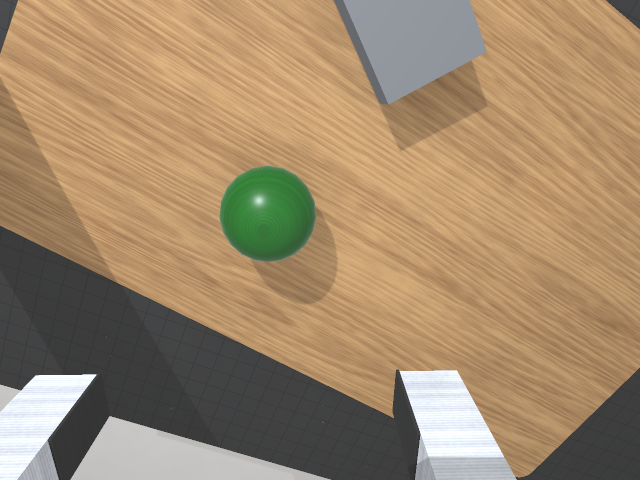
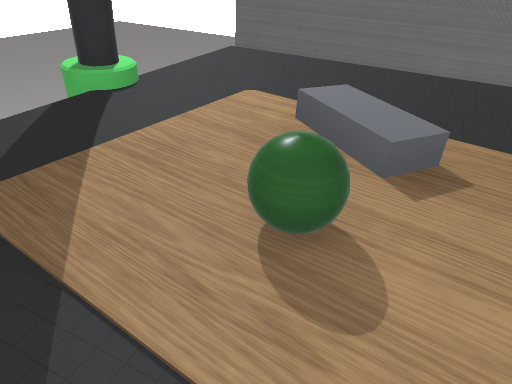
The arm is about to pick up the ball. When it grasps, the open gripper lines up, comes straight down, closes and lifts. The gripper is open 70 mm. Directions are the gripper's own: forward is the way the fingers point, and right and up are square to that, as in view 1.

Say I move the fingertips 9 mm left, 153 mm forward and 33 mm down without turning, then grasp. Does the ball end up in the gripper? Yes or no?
No

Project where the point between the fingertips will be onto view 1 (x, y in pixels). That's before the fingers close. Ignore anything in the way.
(271, 266)

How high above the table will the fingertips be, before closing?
36 mm
